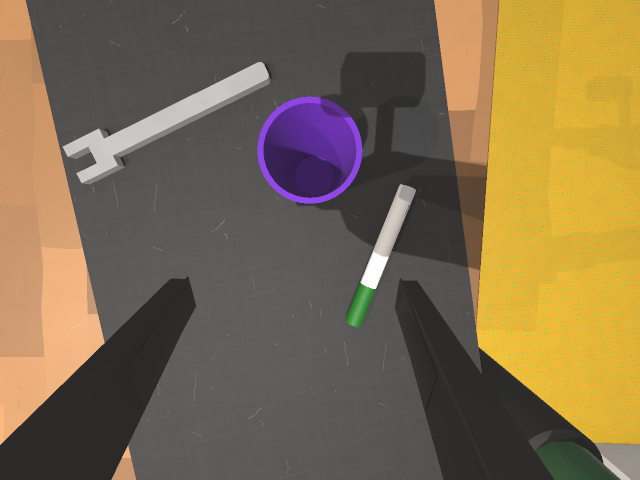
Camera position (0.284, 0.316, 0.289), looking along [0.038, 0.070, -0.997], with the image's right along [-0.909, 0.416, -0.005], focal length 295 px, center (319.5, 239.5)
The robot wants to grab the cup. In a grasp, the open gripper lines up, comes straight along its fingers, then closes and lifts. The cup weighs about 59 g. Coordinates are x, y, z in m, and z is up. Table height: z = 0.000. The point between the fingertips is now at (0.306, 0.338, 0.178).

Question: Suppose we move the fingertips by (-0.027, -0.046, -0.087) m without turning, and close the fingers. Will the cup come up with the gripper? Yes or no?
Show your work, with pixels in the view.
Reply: Open fingertips: (255, 178) and (373, 179)
Their height above the table: 0.091 m
Way in: clear.
The fingers overlap it by 0.024 m from their tips.
Width at the pads: 0.056 m
Once gripped, the pads press on it about 10° from head-on.
Weight: about 59 g
Center of mass: (312, 166)
The pads can hold that.
Answer: Yes

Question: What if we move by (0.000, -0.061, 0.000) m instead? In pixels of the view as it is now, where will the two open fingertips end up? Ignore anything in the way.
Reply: (117, 142) and (330, 143)

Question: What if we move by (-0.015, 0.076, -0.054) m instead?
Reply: (314, 374) and (449, 376)

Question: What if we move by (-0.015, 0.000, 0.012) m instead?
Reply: (216, 282) and (447, 284)

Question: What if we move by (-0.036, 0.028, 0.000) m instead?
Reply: (307, 318) and (511, 320)
